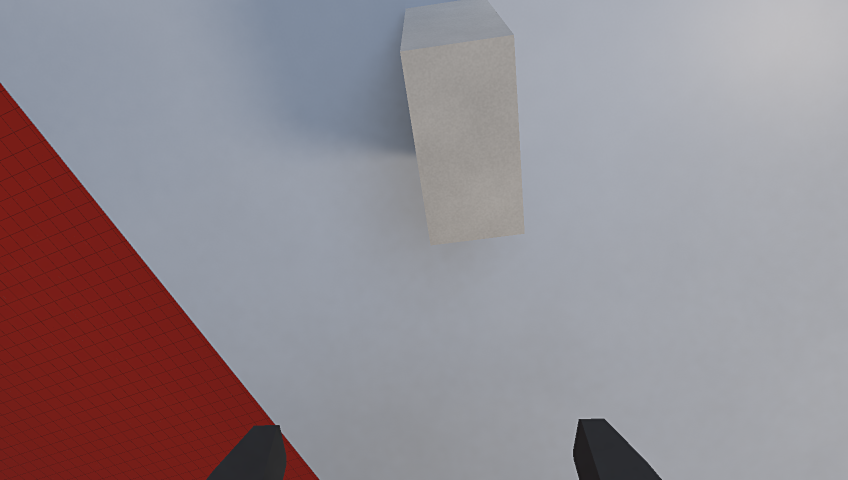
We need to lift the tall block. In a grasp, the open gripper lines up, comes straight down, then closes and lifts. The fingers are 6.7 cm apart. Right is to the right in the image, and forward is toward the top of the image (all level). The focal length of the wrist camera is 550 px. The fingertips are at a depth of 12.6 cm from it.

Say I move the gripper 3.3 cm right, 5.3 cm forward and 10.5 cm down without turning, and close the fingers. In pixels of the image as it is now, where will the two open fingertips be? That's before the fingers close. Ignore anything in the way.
[422, 84] and [617, 80]

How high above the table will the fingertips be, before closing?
5.5 cm

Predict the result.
A finger hits the tall block on the way in.

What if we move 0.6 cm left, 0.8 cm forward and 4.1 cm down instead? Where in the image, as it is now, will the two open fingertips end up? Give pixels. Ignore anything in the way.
[287, 304] and [522, 299]

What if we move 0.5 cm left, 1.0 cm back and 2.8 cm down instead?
[292, 382] and [529, 377]

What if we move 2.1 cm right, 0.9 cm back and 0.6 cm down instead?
[380, 445] and [652, 439]

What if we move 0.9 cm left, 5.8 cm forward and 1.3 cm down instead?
[213, 186] and [558, 179]
